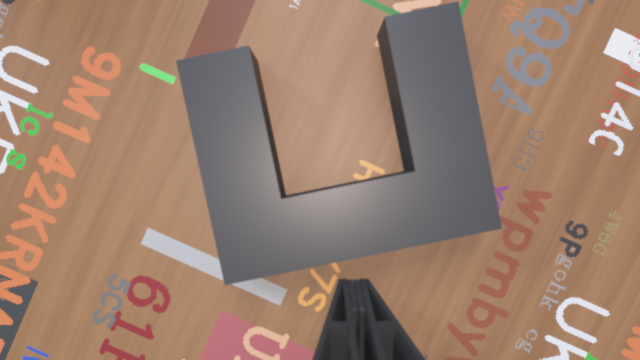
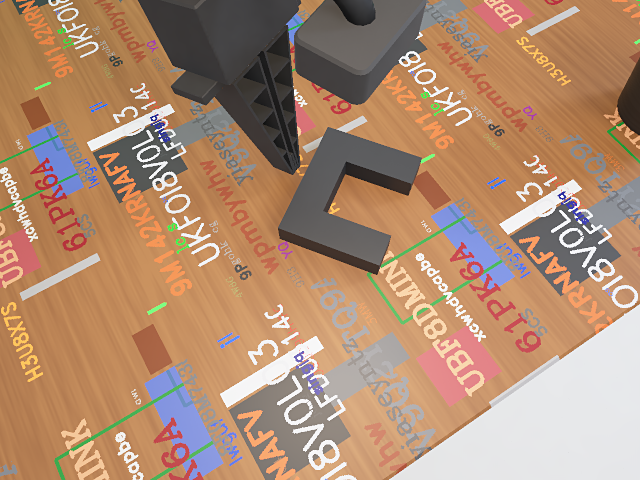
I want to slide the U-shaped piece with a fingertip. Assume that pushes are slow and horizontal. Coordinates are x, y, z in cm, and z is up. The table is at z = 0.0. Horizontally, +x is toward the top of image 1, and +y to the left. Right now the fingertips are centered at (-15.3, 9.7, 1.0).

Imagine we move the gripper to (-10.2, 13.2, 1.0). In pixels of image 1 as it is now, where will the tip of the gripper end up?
(247, 146)

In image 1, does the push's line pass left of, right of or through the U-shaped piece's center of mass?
Left of it

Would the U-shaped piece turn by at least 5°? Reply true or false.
true

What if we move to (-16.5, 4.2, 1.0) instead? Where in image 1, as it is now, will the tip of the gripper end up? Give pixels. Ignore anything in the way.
(518, 340)

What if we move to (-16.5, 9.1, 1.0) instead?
(372, 337)

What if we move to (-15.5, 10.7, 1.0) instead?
(324, 309)
